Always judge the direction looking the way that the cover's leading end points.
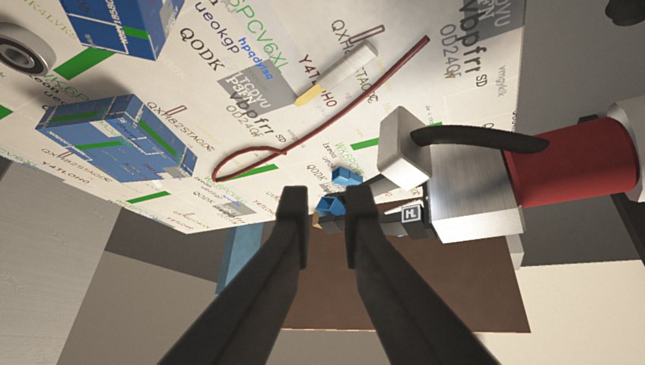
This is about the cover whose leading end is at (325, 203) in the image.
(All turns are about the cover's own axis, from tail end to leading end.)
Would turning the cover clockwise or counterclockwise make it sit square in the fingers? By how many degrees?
20° clockwise

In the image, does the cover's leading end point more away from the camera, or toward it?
Toward
